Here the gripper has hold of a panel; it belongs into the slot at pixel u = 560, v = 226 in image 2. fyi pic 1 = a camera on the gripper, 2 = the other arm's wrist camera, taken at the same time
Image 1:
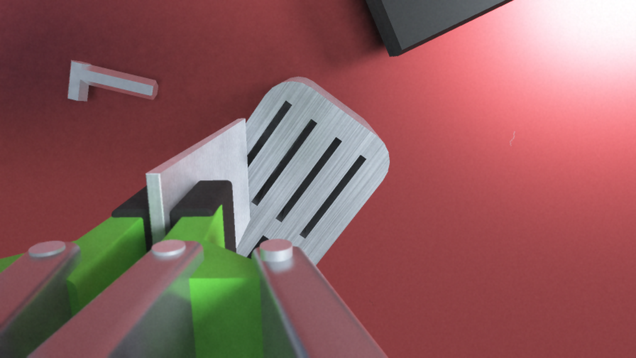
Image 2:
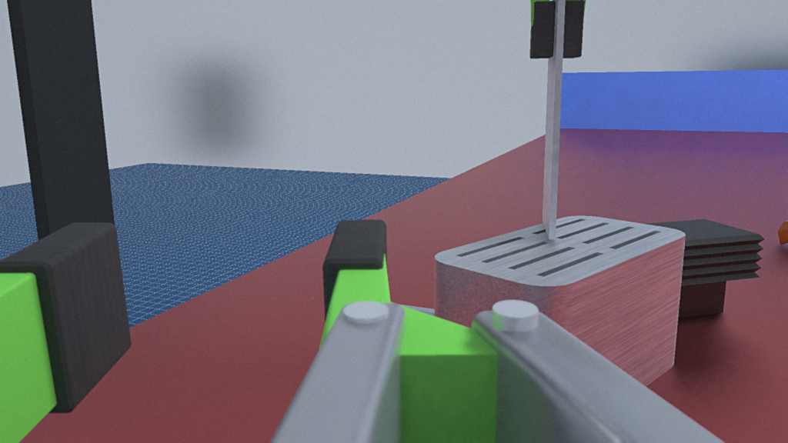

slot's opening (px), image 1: (258, 145)
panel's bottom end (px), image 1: (244, 170)
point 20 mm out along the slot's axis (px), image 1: (251, 156)
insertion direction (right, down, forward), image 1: [0.02, -0.25, 0.97]
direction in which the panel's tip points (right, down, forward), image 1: [0.02, -0.23, 0.97]
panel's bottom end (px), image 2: (548, 229)
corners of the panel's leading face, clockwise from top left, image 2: (542, 220), (547, 220), (555, 240), (548, 240)
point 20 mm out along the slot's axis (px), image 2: (562, 181)
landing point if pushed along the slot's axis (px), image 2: (548, 230)
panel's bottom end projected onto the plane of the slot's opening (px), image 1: (244, 170)

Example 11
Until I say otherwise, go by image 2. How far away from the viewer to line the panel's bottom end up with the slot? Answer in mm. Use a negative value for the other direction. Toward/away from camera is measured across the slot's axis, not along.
10.0

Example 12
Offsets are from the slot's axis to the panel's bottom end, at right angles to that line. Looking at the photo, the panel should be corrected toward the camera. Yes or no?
No

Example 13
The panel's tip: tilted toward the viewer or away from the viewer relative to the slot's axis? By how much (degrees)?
toward, 1 degree

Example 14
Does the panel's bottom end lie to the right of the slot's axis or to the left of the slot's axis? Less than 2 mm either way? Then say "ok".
left

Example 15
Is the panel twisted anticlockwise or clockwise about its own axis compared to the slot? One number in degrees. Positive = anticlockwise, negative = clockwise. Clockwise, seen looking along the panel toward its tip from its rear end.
37

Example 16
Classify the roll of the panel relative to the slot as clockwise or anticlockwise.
anticlockwise
